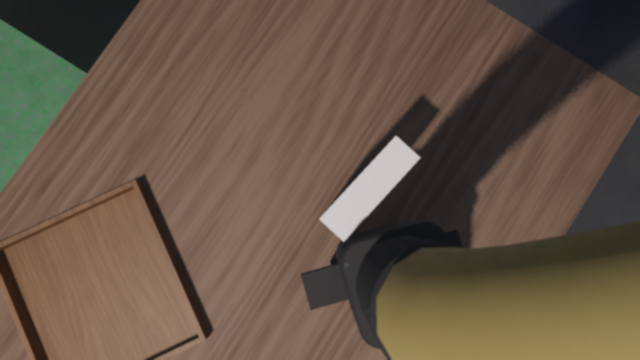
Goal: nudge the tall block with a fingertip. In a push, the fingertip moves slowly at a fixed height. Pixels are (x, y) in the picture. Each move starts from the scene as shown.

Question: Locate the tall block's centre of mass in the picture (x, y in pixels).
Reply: (360, 194)

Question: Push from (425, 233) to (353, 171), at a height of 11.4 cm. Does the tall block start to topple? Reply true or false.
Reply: true

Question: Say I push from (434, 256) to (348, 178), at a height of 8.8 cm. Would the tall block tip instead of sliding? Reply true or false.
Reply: true
